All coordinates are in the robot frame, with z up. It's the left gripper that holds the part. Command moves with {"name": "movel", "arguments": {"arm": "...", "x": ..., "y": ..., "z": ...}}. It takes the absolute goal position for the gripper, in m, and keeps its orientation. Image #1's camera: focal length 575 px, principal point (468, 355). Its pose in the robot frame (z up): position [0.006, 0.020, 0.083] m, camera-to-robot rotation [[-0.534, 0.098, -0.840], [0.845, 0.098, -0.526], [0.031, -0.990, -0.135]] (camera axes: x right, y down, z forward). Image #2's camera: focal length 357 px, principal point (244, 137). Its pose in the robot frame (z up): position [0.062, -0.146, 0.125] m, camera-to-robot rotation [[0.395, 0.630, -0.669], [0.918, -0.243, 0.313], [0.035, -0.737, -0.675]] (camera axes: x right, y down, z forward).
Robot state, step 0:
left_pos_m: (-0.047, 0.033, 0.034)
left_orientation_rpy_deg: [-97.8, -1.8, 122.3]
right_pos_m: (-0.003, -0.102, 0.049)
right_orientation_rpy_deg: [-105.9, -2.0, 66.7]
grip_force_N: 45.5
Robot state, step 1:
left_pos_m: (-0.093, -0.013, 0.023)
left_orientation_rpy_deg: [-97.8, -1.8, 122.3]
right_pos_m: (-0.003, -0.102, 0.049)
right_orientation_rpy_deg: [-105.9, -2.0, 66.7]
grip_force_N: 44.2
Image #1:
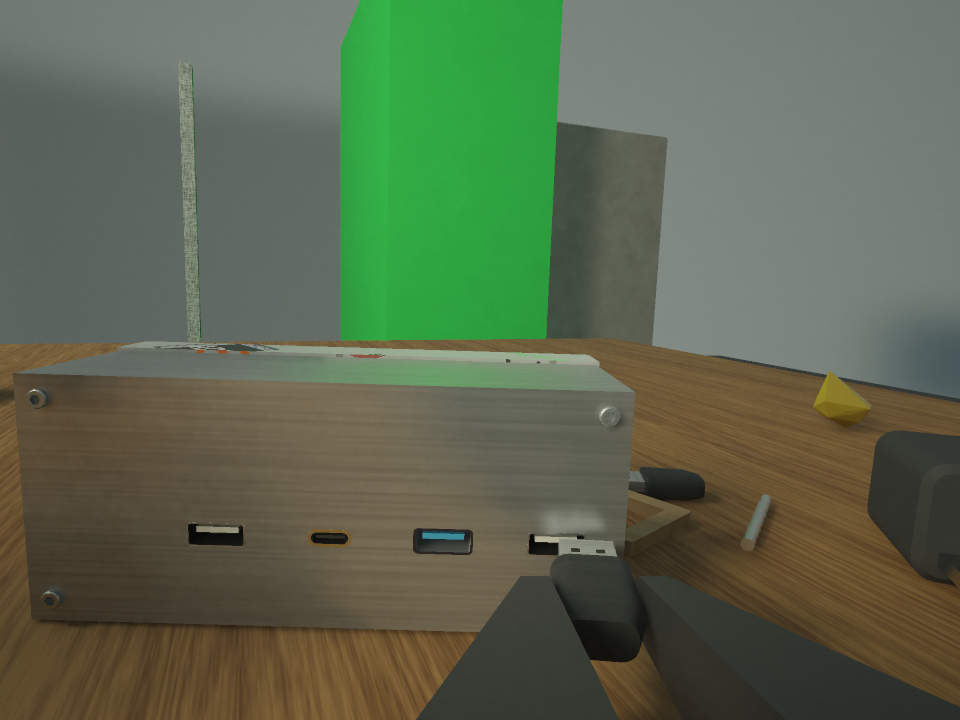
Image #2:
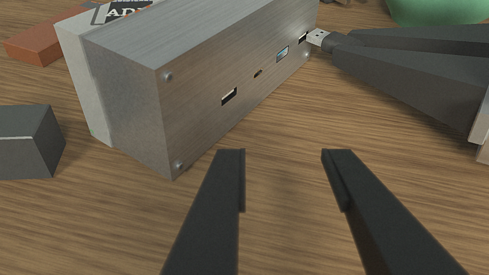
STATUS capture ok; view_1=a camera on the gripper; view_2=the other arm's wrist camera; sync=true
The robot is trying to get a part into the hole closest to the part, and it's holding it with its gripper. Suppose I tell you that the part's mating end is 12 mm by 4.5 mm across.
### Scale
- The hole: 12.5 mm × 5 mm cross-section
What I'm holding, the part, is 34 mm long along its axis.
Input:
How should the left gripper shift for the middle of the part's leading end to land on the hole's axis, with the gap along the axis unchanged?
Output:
{"name": "movel", "arguments": {"arm": "left", "x": -0.090, "y": -0.018, "z": 0.023}}
